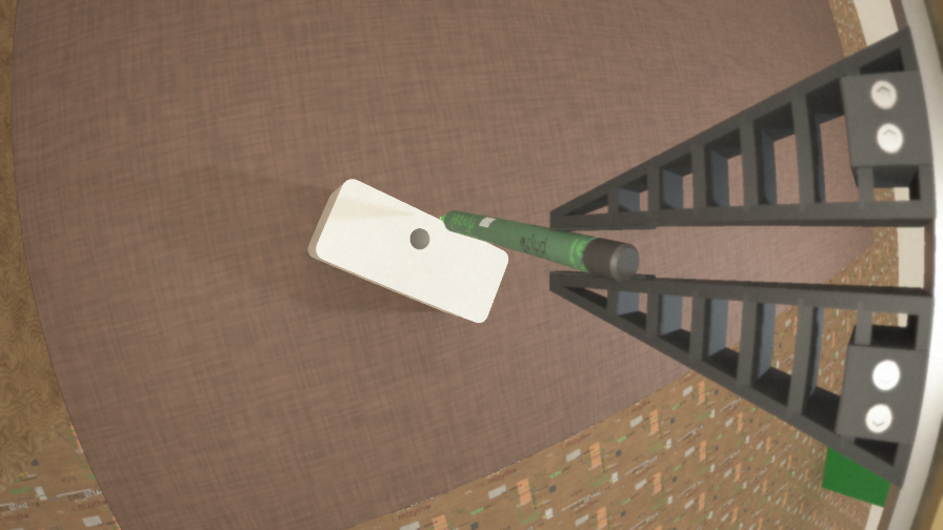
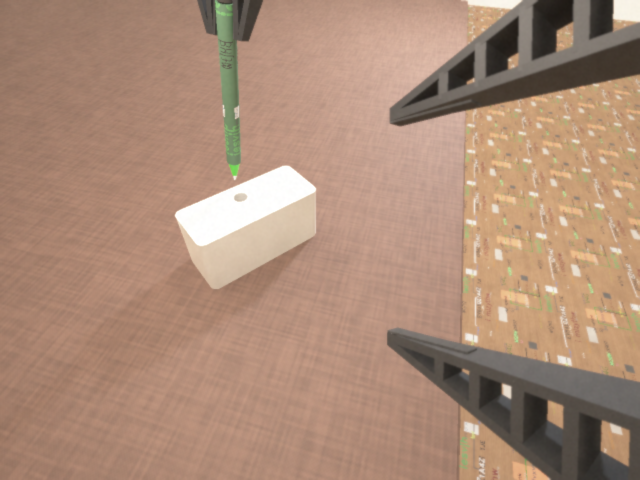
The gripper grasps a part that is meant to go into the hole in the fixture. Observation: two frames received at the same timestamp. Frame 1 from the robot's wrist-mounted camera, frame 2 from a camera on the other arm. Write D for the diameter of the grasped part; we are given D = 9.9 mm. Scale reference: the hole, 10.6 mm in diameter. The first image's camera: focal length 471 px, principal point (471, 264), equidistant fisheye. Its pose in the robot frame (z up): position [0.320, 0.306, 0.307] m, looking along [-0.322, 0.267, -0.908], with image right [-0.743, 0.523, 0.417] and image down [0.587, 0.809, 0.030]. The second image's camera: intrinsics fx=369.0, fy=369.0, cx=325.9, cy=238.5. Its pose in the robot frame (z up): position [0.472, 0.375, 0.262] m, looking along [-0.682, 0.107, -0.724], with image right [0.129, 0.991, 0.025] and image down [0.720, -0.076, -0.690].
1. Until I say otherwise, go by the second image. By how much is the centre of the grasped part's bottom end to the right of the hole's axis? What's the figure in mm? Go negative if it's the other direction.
-1.5
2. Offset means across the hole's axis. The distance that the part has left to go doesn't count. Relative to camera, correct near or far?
Near
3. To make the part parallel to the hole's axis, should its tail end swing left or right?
left
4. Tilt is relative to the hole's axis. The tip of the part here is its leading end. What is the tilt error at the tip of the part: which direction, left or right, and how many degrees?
Left, 6°
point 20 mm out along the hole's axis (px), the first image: (433, 238)
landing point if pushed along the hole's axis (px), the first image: (435, 218)
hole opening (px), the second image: (240, 197)
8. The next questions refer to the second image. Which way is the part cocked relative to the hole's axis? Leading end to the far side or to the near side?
far side
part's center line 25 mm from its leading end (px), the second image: (233, 152)
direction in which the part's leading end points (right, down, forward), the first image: [-0.41, -0.17, 0.90]
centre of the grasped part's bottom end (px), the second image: (234, 179)
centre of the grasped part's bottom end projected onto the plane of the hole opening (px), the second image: (236, 186)
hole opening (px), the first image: (419, 238)
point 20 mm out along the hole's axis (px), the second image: (236, 175)
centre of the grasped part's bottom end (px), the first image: (440, 218)
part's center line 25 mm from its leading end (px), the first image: (460, 222)
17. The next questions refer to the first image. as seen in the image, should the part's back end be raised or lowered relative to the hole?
it should be raised.
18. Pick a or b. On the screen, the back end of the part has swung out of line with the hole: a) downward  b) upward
a
